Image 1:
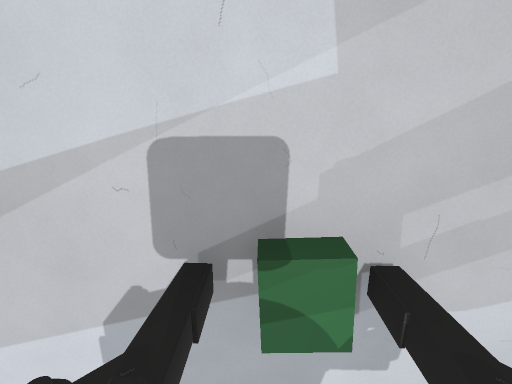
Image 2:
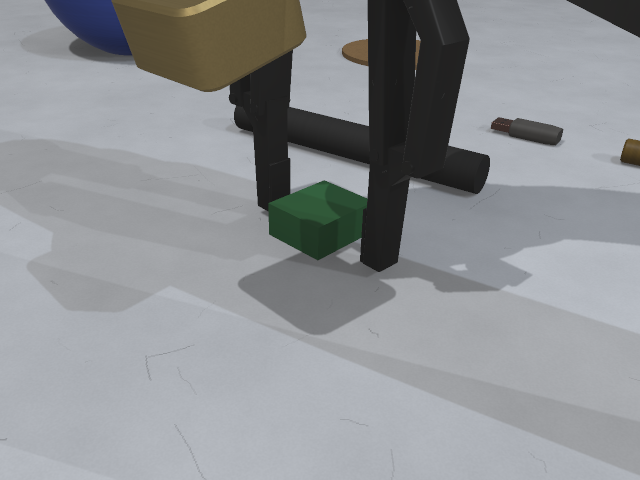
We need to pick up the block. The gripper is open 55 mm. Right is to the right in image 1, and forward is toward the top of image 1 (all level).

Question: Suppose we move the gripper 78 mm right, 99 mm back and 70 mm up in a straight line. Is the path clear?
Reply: Yes
